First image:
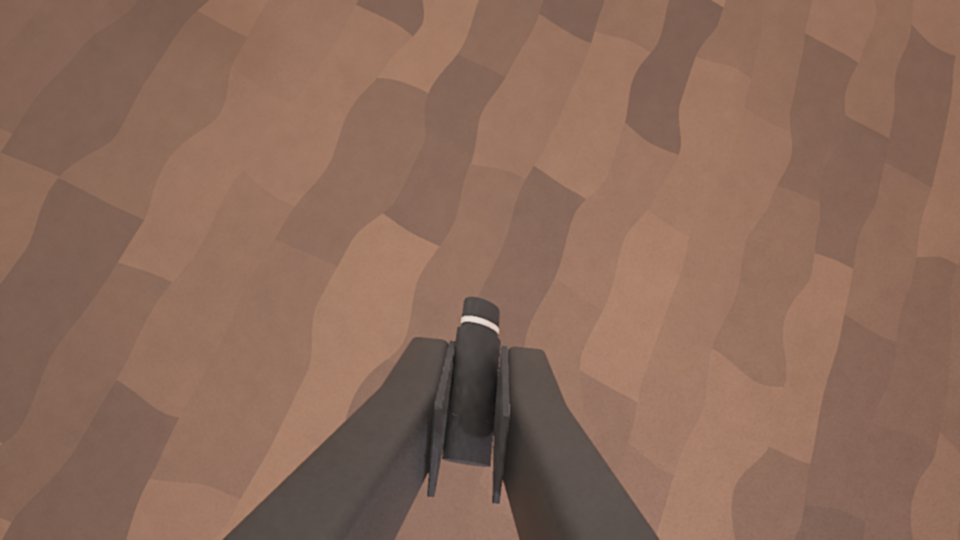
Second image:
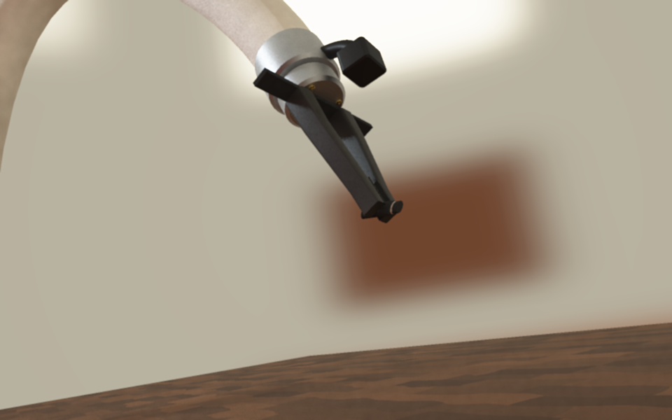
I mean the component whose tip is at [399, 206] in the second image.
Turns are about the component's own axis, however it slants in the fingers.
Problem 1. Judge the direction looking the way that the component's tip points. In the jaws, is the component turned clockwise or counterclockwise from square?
counterclockwise

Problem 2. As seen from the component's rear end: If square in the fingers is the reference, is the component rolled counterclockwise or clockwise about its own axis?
counterclockwise
